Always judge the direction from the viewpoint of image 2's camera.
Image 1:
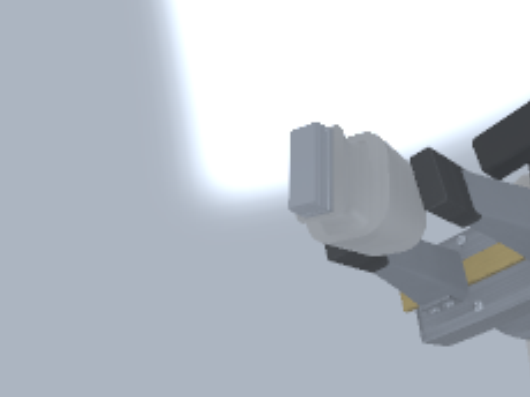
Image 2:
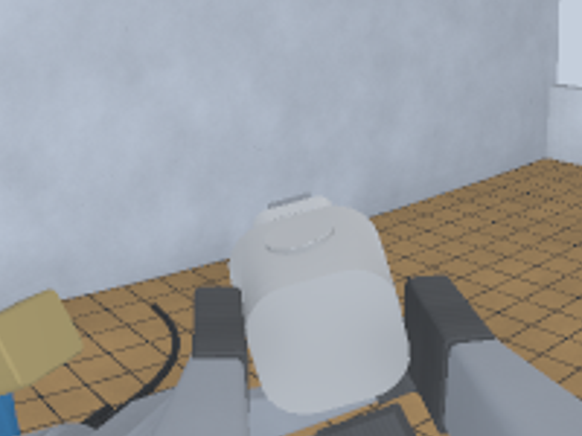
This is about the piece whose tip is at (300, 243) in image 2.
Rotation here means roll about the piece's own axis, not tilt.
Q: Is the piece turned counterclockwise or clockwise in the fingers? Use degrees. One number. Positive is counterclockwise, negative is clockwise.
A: 14
